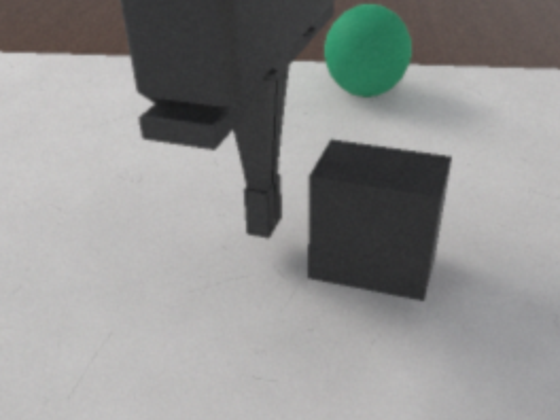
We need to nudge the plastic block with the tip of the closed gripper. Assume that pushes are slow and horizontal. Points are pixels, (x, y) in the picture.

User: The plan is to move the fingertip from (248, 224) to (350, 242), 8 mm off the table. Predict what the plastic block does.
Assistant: It slides along with almost no turn.

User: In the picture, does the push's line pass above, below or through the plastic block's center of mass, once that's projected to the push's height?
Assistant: Through it

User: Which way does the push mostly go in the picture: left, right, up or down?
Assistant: right
